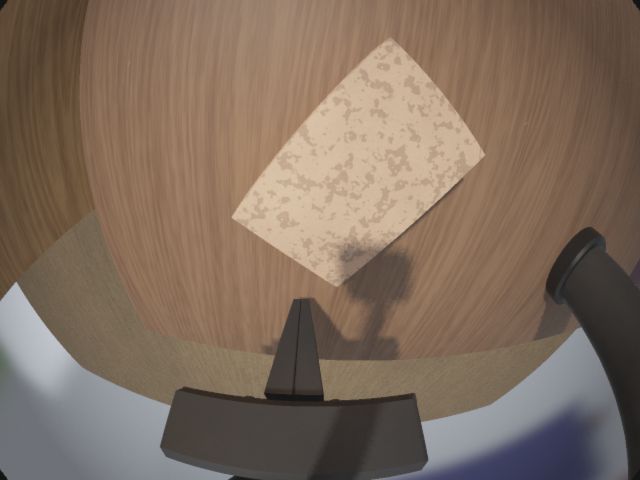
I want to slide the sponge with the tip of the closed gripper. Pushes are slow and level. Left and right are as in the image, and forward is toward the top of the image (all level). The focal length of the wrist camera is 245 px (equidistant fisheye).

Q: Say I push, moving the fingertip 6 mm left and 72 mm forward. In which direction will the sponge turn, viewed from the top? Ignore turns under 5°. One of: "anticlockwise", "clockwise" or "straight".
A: clockwise
